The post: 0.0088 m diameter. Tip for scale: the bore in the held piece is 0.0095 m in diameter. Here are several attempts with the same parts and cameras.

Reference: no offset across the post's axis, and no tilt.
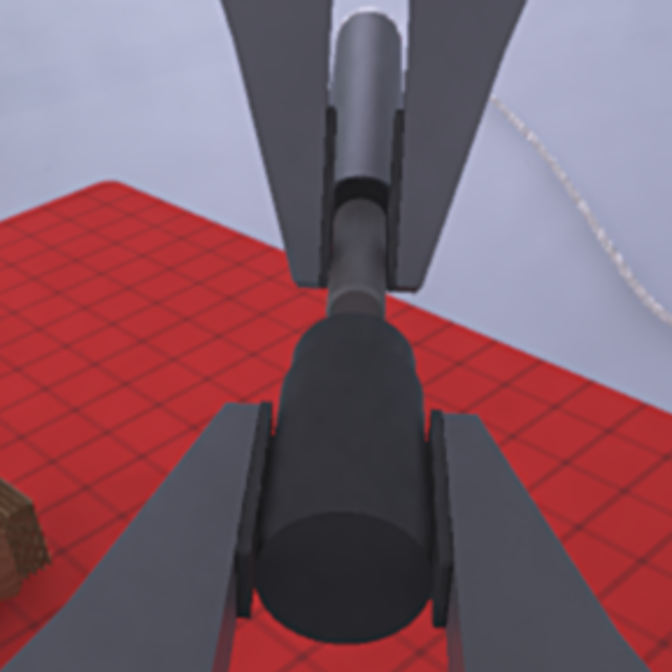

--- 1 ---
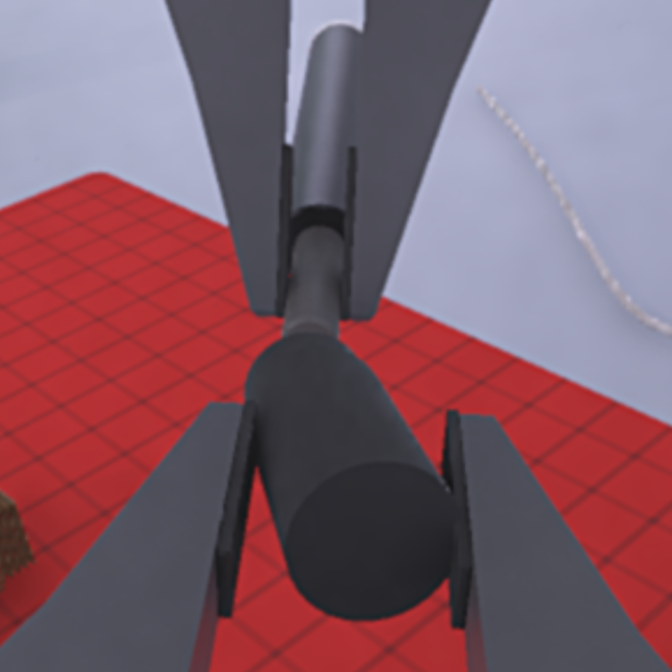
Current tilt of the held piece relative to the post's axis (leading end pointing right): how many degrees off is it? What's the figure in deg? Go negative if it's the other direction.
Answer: -12
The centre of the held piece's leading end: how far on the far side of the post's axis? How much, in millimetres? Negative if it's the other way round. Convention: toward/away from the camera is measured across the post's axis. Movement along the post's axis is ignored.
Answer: -5

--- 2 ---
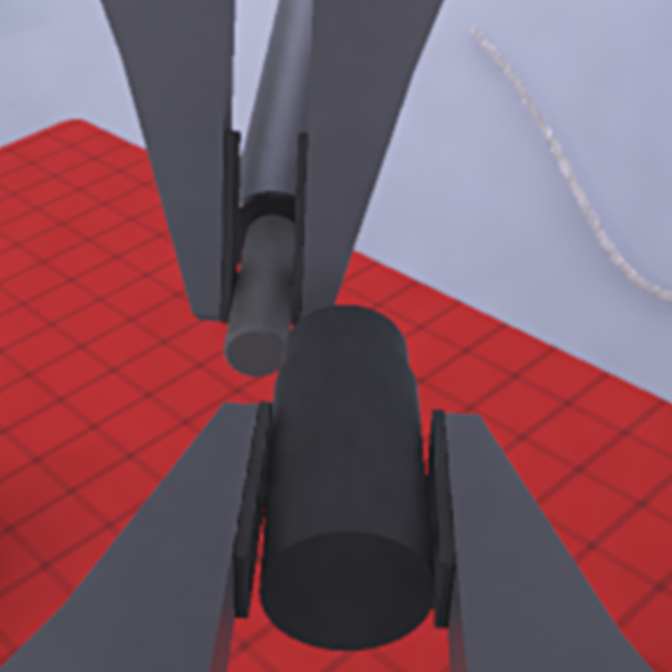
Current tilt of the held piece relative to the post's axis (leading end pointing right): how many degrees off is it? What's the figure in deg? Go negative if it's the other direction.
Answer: -2
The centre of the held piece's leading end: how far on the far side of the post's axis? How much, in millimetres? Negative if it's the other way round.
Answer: -4

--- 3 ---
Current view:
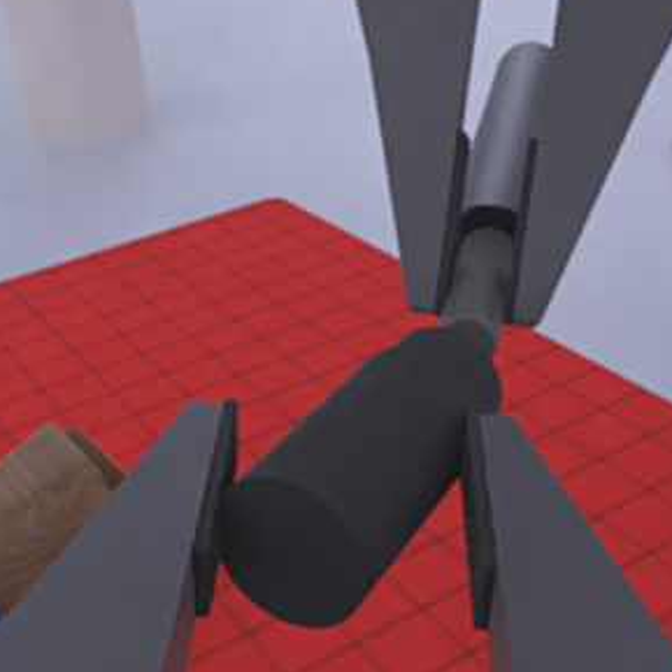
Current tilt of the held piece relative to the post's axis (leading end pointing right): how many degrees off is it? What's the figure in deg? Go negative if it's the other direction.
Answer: 16
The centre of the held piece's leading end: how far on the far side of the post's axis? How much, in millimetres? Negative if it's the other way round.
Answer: 1

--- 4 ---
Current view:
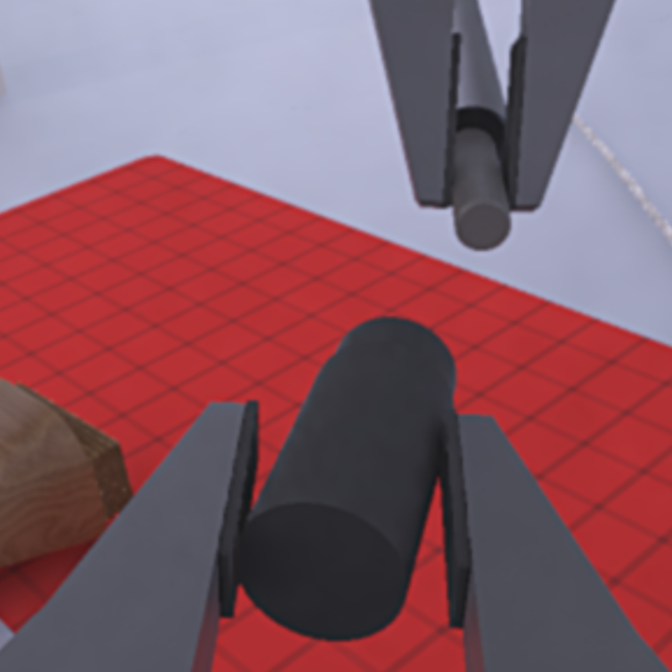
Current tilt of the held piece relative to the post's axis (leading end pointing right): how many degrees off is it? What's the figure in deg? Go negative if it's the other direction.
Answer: 11
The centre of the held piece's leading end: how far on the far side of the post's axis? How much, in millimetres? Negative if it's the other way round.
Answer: 5

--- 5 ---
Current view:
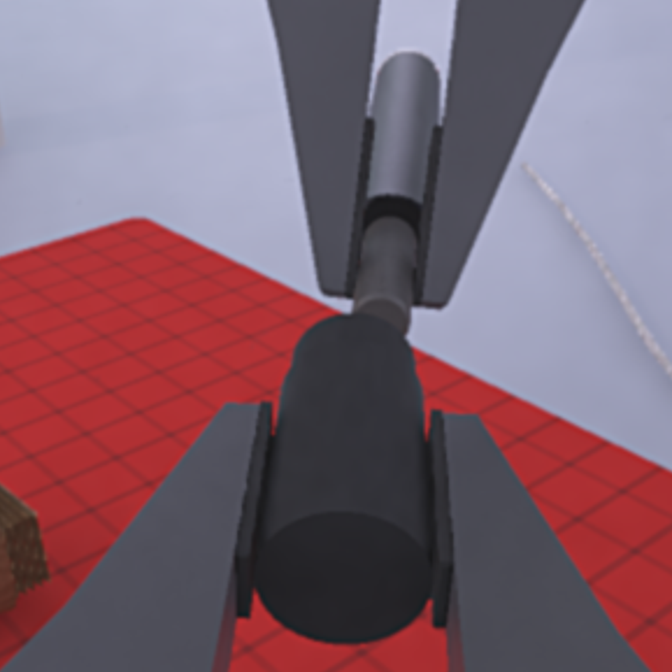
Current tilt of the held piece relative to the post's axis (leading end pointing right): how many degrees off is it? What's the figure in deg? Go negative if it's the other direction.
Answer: -3
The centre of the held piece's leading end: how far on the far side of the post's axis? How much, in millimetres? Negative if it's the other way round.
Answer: 1

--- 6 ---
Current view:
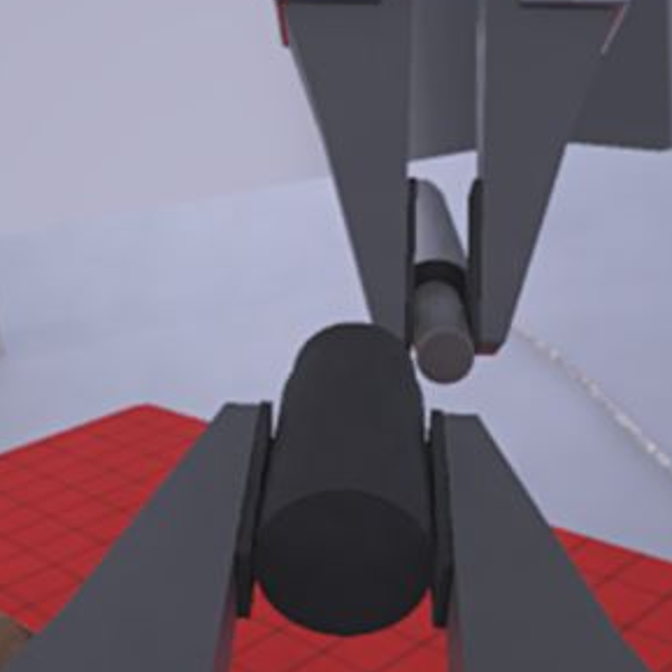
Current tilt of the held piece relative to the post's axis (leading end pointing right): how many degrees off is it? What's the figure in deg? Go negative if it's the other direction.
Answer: 1
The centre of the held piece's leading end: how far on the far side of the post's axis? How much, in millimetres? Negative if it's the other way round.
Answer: -3

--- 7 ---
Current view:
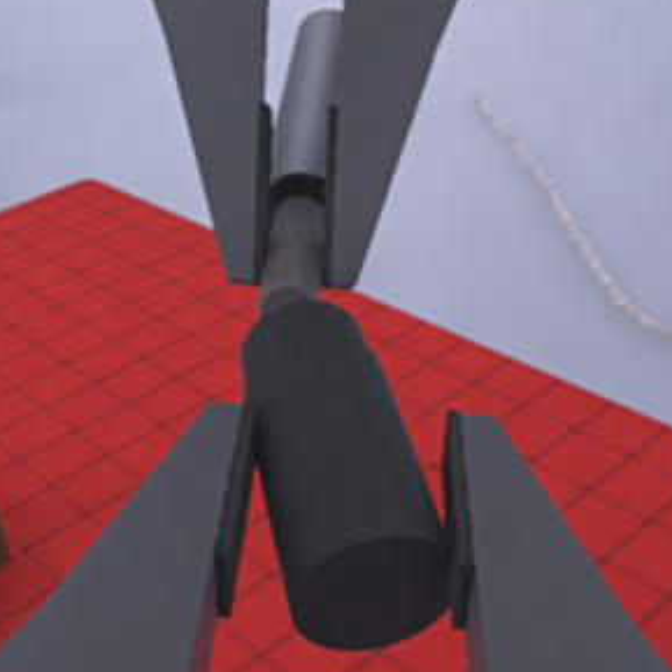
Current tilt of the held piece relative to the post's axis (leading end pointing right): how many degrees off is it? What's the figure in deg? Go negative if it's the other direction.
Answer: -15
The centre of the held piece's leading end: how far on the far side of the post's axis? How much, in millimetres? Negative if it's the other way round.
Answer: -2
